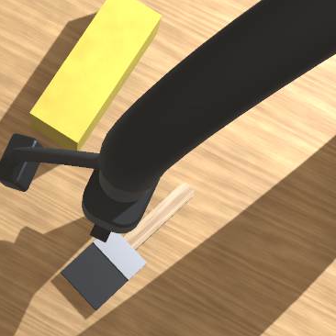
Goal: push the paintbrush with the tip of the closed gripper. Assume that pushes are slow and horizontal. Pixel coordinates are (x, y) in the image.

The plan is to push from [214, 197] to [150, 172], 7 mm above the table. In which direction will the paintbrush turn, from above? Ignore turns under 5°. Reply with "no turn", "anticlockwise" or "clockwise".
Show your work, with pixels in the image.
In the image, it goes mostly left.
The center of mass is at [123, 249].
The push's line passes above the center of mass.
Pushing left, above the center of mass, turns it counterclockwise.
Answer: anticlockwise
